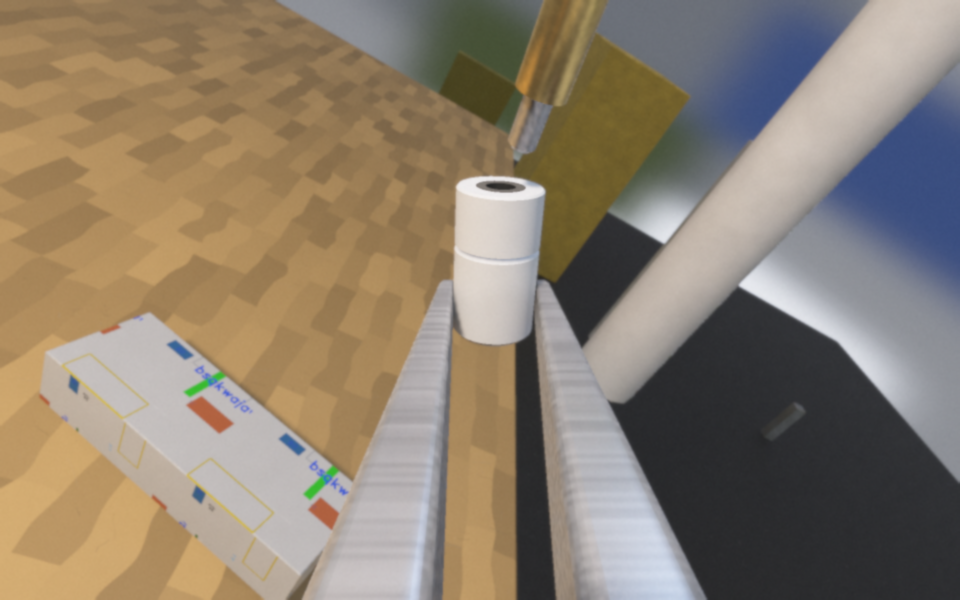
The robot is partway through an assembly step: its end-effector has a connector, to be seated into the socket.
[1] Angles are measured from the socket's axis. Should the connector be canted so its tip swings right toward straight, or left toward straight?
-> Right
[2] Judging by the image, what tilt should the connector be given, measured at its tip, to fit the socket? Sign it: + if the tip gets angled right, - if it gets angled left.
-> 15°
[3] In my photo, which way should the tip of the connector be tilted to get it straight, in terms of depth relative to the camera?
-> Toward the camera
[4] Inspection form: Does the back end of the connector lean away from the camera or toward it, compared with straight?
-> The back end leans 16° toward the camera.
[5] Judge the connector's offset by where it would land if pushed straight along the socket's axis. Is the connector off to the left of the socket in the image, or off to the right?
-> It's off to the right.
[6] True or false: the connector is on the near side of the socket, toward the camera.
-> True
